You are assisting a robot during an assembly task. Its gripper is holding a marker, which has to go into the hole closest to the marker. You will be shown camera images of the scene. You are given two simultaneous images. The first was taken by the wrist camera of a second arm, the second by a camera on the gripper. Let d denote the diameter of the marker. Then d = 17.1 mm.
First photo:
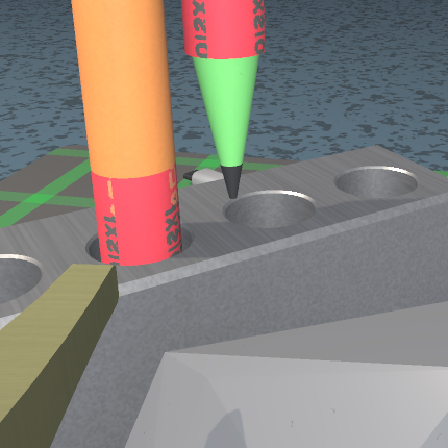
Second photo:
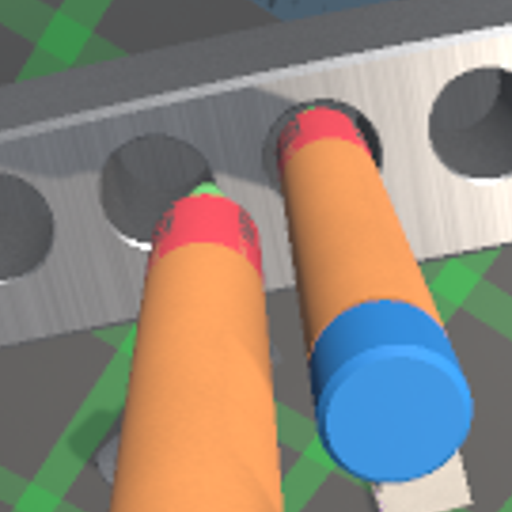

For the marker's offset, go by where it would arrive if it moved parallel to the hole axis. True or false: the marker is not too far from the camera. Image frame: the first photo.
True

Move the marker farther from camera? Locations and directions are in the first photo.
Yes

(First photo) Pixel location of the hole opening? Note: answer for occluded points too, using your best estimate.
[270, 208]

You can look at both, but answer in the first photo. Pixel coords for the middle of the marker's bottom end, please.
[233, 197]

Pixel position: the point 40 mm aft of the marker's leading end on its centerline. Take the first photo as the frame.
[224, 23]

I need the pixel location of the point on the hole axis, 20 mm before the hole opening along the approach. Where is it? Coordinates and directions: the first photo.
[267, 128]

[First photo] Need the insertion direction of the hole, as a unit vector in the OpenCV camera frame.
[-0.02, 0.94, 0.33]

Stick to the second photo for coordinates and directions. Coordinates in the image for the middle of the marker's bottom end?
[207, 183]

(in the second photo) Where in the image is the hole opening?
[156, 193]

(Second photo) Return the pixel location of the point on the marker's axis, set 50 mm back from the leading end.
[204, 283]

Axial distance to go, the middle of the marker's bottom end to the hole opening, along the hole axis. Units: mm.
5.7 mm

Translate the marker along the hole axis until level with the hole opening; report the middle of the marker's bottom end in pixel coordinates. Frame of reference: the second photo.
[208, 174]

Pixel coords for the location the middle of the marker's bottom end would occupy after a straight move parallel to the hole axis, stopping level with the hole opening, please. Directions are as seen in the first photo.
[234, 220]
